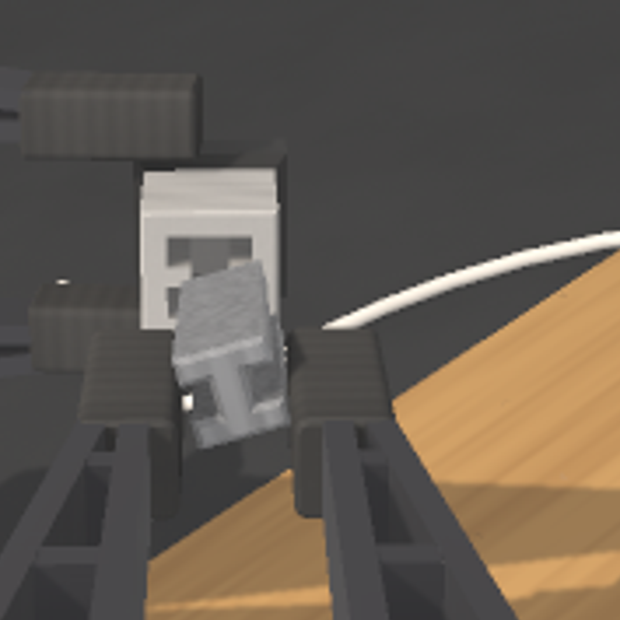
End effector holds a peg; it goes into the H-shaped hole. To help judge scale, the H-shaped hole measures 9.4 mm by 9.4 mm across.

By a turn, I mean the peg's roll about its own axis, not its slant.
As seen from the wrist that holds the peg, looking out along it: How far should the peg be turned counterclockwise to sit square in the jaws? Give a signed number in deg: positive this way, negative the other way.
-16
